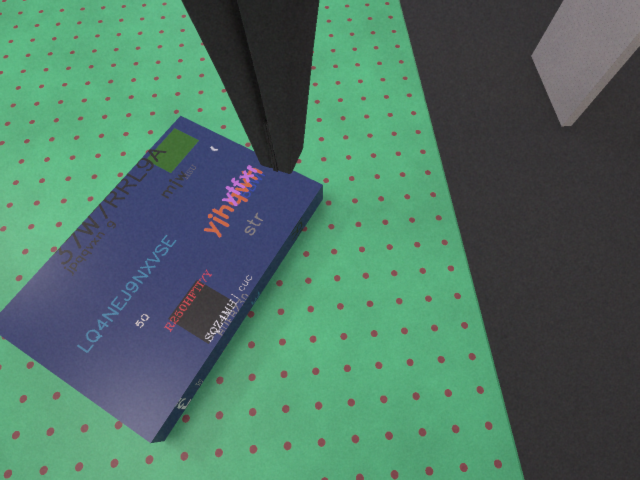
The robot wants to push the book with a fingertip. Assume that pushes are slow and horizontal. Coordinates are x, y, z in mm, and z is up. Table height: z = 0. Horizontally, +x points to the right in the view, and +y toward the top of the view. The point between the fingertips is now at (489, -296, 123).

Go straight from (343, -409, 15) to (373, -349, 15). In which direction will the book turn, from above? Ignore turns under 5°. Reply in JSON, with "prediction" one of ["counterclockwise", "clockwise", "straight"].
{"prediction": "straight"}
